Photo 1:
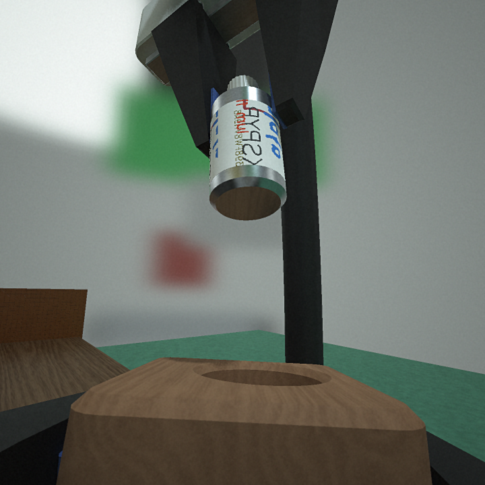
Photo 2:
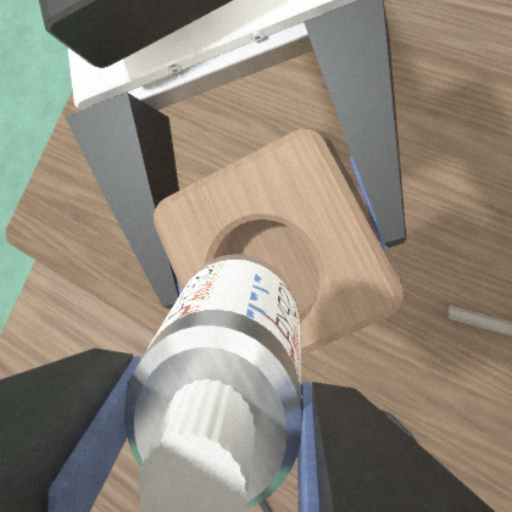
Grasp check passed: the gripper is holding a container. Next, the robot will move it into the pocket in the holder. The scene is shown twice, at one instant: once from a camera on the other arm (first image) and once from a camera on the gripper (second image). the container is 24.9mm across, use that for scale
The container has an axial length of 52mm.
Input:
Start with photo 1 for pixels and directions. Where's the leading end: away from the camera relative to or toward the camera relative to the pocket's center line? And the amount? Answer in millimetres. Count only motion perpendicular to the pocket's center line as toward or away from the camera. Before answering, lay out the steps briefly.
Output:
Photo 1: leading end at (248,205), pocket at (261,371)
Photo 2: leading end at (239,311), pocket at (262,277)
Let g be the gap along the axis, d the offset away from photo 1's camera, and s the offset to the right in photo 1
s ≈ -5.7 mm
In photo 1 it looks 48.3 mm out along the axis: 0.99 g + 0.14 d = 48.3
In photo 2 it looks 0.8 mm across the axis (right is positive): 0.9 d - 0.43 s = 0.8
Solving: g = 49.0 mm, d = -1.8 mm
=> toward, 1.8 mm

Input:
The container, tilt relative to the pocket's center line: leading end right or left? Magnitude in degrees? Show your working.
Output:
Leading end at (248,205)
50 mm back along its center line: (243,94)
If it were straight, that would be at (254,79)
The difference has a component of 11.1 px left
At about 2.63 px/mm, that's 11.1 / 2.63 = 4.2 mm
Its tail end leans asin(4.2 / 50) = 5° that way, so its leading end points right
=> right, 5°

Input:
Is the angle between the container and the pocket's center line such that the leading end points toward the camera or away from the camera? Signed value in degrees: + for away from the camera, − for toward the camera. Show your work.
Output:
If it were straight, the container would be seen about 113° from end-on
It's seen about 121° from end-on
Its tail end leans 121 - 113 = 8° away from the camera, so its leading end points toward the camera
=> -8
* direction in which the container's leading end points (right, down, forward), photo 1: [0.03, 0.92, -0.40]
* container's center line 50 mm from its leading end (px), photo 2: (196,476)
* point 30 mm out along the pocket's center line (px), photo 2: (240,304)
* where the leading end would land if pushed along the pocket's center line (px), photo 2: (277,264)
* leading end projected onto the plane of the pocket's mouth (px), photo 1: (240,371)
